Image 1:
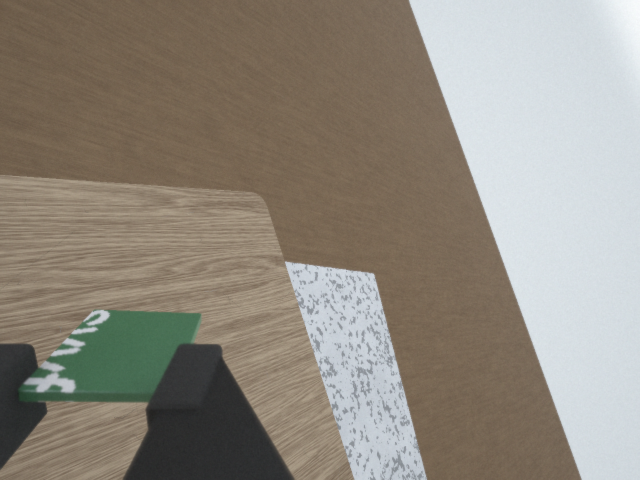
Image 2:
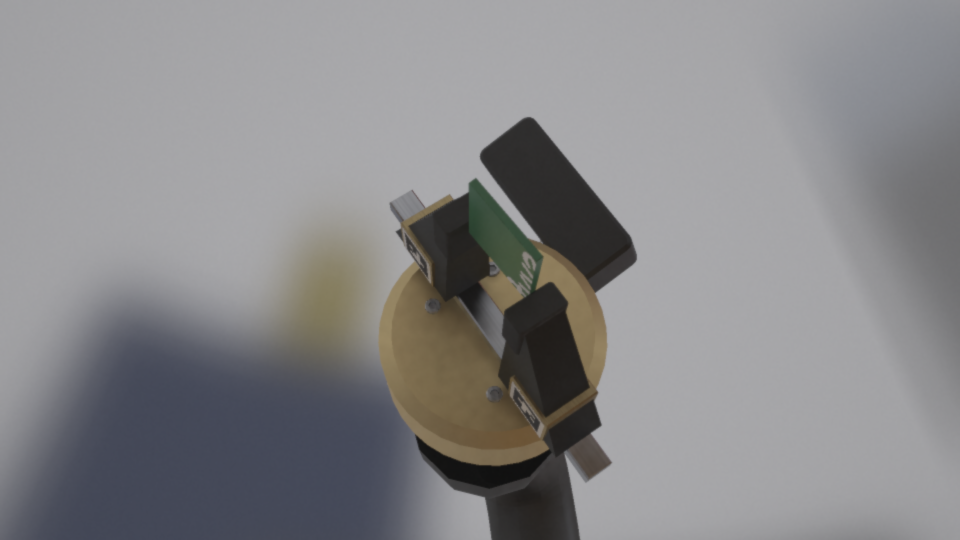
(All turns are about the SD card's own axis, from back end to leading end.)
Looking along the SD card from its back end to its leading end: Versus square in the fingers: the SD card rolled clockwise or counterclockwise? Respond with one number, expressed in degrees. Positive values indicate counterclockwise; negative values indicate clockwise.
-4

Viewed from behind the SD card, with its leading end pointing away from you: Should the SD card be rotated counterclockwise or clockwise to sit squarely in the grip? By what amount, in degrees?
4° counterclockwise

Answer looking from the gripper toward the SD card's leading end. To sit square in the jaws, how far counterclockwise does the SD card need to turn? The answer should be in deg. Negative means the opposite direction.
4

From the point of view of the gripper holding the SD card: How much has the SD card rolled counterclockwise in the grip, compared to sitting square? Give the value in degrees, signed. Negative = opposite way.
-4
